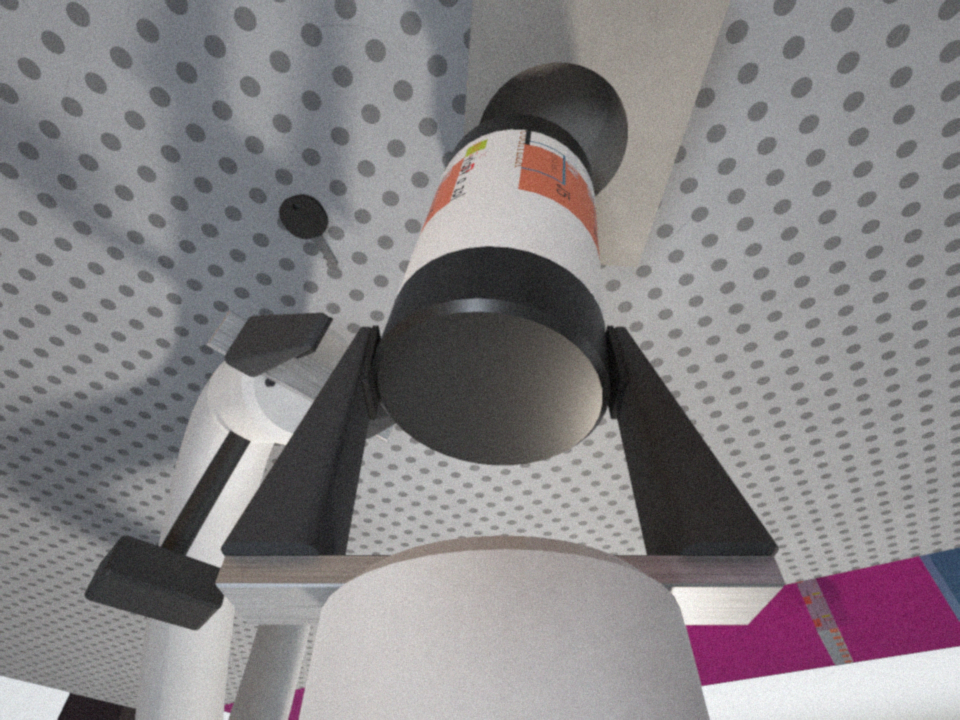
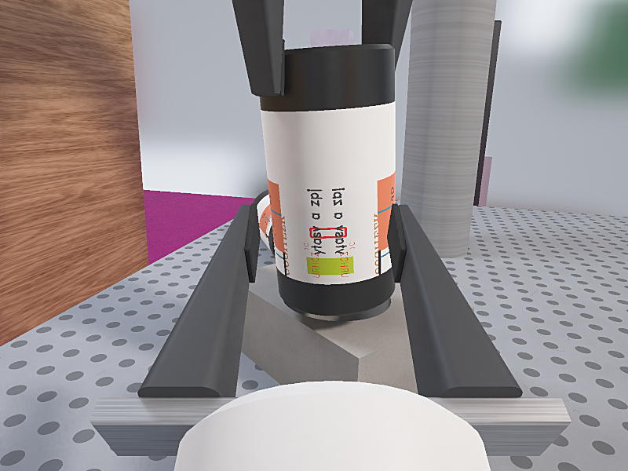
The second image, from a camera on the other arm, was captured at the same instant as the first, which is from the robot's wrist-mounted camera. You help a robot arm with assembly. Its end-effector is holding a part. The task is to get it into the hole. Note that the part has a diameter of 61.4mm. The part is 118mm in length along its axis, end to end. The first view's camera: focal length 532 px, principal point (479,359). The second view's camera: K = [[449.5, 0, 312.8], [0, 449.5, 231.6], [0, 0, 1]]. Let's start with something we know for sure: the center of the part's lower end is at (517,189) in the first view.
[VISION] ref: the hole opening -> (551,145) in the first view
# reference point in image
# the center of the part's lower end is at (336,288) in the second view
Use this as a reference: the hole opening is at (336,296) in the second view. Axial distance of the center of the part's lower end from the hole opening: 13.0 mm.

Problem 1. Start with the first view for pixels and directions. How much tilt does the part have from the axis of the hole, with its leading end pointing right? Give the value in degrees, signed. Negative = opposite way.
+6
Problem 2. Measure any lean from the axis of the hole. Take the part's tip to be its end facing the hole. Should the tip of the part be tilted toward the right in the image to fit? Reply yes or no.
no
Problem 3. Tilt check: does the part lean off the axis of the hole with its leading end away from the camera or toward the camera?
away
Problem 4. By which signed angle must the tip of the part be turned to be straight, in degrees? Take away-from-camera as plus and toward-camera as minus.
-2°
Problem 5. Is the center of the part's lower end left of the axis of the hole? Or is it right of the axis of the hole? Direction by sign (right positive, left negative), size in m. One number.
-0.0166
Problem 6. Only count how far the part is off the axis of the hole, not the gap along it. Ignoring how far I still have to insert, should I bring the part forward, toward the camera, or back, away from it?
I should bring it forward.
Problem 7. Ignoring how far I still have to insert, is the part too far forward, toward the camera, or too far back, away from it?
It's too far back.
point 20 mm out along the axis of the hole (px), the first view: (556,166)
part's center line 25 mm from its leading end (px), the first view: (513,219)
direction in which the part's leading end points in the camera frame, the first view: [0.12, -0.69, 0.72]
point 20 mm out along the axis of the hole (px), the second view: (337,264)
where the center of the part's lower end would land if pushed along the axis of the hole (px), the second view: (335,310)
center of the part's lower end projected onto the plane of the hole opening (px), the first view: (516,175)
